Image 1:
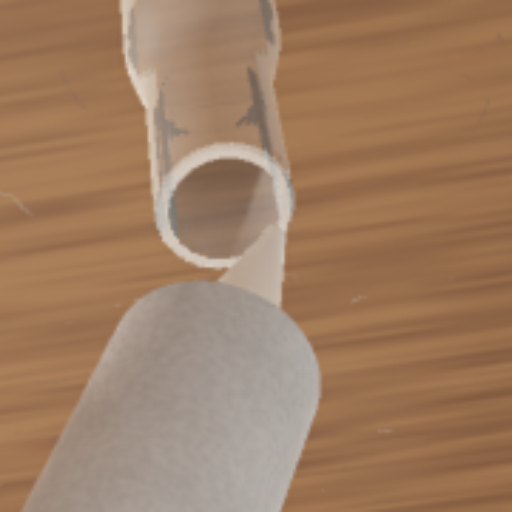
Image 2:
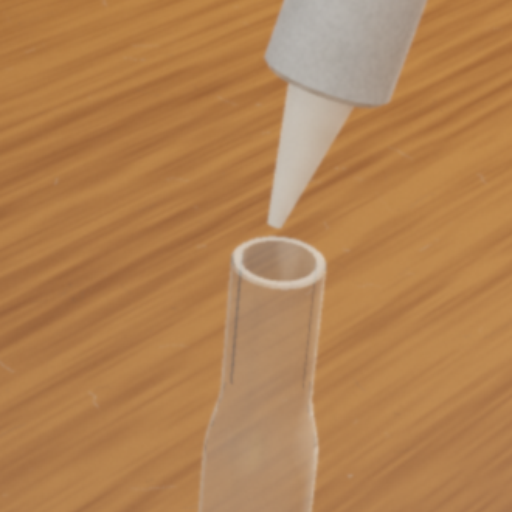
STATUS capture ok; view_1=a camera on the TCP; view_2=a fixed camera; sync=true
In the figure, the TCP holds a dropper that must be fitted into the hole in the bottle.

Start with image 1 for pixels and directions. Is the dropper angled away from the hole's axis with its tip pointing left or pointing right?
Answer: Right
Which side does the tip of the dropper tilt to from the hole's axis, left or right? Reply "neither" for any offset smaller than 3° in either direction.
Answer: Right
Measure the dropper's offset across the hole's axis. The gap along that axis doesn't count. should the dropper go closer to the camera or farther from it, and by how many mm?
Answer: farther from the camera, 1.8 mm
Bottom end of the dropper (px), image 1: (274, 234)
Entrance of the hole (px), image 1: (224, 209)
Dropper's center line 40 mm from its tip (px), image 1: (161, 494)
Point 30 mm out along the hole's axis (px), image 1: (249, 391)
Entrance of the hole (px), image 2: (278, 260)
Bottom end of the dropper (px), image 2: (274, 224)
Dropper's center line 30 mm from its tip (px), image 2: (342, 35)
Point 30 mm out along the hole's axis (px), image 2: (295, 83)
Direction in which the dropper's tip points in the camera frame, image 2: [-0.33, 0.90, 0.27]
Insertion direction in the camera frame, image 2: [-0.10, 0.86, 0.49]
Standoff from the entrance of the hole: 9.1 mm
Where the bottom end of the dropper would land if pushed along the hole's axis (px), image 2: (269, 276)
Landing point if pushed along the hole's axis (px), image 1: (266, 185)
